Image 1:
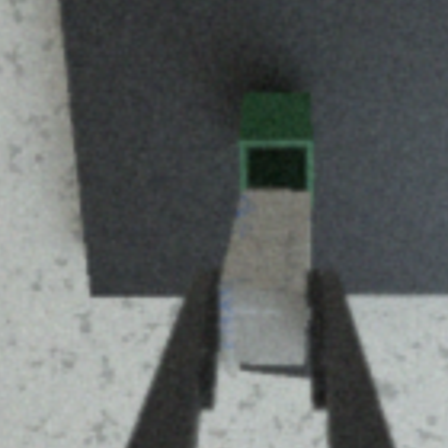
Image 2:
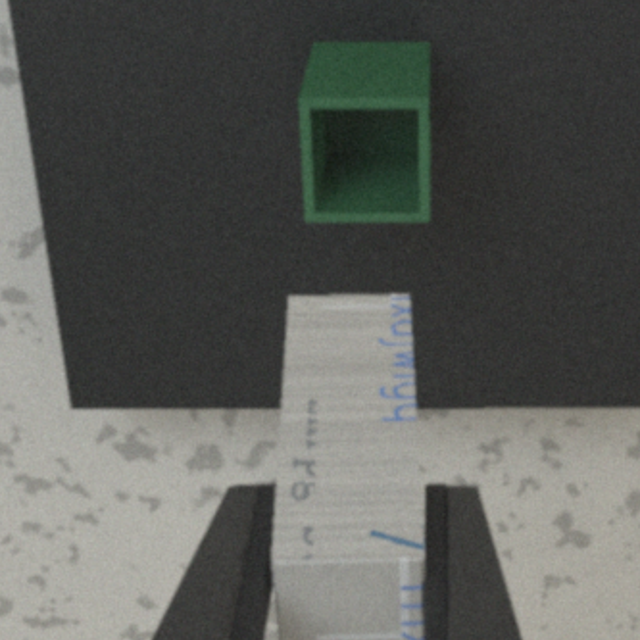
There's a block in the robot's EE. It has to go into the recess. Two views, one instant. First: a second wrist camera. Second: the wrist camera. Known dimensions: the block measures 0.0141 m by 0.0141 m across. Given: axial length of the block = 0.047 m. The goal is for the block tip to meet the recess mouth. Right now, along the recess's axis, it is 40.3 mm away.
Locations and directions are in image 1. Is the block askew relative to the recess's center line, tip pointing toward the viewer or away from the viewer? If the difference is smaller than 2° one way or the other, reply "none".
away
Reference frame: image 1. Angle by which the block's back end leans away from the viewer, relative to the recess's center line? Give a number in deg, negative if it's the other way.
-8
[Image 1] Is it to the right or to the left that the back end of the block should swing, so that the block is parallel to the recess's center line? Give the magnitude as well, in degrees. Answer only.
3° right
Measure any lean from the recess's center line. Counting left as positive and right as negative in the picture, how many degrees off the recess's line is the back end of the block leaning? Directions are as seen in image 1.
3°
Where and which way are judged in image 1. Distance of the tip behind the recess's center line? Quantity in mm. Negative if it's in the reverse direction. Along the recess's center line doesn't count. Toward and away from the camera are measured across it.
-9.0
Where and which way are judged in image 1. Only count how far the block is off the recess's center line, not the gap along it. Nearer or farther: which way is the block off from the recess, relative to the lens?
Nearer
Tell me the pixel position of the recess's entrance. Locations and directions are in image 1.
(276, 173)
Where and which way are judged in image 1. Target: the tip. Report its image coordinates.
(276, 222)
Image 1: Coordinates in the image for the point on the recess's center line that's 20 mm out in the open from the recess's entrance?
(276, 213)
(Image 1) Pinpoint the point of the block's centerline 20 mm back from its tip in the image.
(271, 261)
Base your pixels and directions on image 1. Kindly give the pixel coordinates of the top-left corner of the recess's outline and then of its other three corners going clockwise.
(245, 145), (307, 145), (307, 200), (246, 201)
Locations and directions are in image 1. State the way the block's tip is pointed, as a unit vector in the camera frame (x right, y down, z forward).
[0.04, -0.34, 0.94]
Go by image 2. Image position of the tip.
(351, 344)
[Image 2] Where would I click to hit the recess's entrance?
(365, 161)
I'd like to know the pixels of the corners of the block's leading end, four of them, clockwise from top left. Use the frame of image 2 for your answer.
(288, 294), (409, 292), (410, 391), (295, 393)
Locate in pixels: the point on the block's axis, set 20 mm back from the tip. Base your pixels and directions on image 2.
(350, 445)
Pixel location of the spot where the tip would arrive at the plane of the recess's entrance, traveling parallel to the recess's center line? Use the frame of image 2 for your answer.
(365, 222)
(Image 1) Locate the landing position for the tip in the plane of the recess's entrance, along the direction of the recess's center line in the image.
(277, 139)
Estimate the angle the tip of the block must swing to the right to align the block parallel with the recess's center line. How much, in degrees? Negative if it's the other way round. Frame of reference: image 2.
4
